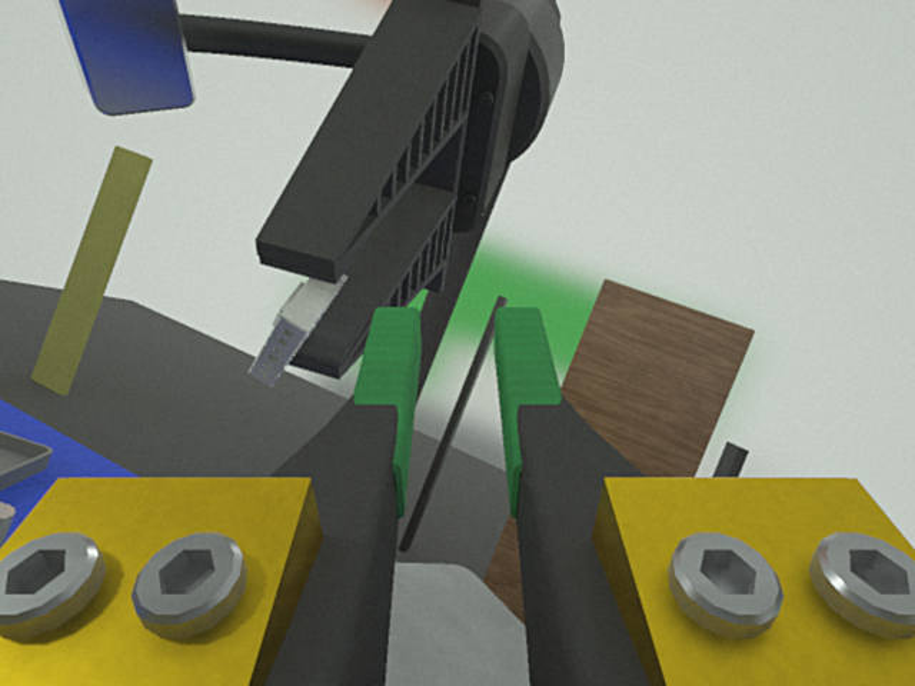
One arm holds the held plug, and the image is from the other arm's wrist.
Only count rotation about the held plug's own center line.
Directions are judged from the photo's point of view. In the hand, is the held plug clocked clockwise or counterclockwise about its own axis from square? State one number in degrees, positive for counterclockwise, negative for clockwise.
-26.1
